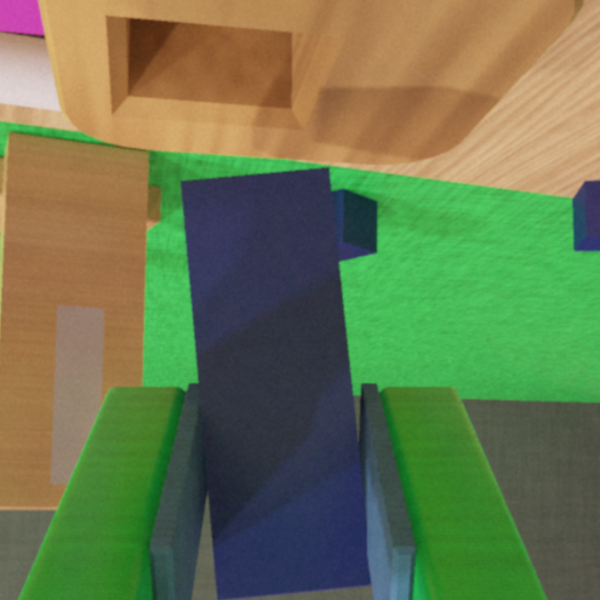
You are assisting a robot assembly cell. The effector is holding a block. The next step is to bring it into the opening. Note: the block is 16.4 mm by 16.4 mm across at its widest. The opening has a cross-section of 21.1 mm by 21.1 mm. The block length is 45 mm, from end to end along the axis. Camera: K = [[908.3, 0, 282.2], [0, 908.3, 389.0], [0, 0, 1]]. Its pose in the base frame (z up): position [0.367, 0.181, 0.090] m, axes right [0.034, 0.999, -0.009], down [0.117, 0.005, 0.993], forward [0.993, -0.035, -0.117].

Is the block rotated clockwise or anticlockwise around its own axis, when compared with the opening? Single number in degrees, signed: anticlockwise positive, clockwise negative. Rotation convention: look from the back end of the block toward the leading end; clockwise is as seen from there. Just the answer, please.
9.1

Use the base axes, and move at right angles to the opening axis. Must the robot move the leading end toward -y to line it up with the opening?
Yes

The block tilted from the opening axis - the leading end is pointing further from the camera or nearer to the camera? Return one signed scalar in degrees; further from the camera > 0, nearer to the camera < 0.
-0.4

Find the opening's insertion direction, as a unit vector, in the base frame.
[0.00, 0.00, -1.00]

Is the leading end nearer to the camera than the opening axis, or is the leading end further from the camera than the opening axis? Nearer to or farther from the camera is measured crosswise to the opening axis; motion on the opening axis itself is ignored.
Further

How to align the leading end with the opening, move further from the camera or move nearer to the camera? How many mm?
Nearer, 2.7 mm

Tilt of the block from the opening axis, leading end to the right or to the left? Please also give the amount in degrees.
Left, 6.1°

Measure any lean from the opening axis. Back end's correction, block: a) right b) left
b

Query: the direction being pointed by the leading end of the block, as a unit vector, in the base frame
[-0.02, -0.11, -0.99]
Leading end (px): (256, 196)
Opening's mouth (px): (217, 80)
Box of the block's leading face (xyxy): [180, 166, 329, 223]
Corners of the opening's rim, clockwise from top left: (125, 26), (324, 44), (291, 123), (127, 111)
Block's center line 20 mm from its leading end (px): (273, 363)
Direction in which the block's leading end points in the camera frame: [-0.10, -0.99, 0.10]
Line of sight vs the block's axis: 72.0°
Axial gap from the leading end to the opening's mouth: 13.0 mm
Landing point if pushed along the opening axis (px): (258, 91)
